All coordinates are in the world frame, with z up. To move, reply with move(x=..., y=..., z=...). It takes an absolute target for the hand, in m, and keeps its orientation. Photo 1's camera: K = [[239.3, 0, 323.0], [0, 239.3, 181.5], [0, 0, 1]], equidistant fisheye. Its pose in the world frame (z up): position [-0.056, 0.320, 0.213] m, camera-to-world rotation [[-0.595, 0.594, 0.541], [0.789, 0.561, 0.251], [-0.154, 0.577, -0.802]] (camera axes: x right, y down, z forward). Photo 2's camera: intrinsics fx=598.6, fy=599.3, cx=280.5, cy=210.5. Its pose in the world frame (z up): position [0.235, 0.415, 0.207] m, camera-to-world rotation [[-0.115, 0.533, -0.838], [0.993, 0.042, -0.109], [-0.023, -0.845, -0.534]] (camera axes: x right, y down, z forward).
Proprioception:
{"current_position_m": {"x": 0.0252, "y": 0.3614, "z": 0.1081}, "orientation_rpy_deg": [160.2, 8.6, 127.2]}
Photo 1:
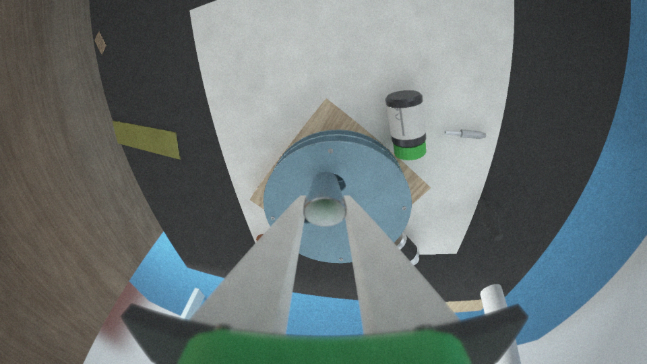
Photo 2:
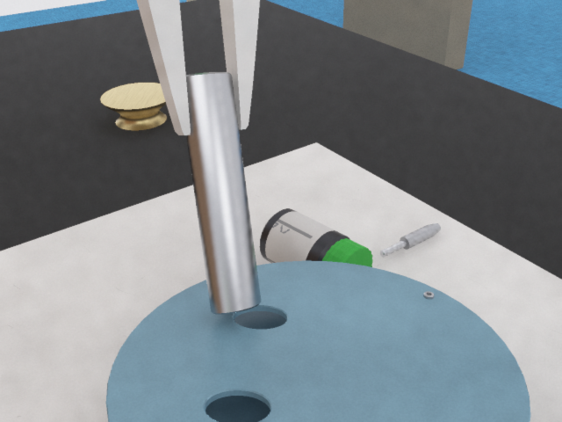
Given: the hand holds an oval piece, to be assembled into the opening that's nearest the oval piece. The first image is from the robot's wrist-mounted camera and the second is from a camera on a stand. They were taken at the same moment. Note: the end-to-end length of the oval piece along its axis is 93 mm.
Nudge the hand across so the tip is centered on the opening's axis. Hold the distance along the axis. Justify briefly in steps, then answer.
Now at {"x": 0.0252, "y": 0.3614, "z": 0.1081}
Move by {"x": -0.0013, "y": 0.0094, "z": -0.0002}
x: 0.0252 - 0.0013 = 0.0239
y: 0.3614 + 0.0094 = 0.3708
z: 0.1081 - 0.0002 = 0.1079
Final answer: move(x=0.0239, y=0.3708, z=0.1079)

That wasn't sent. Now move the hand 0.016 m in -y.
move(x=0.0252, y=0.3454, z=0.1081)
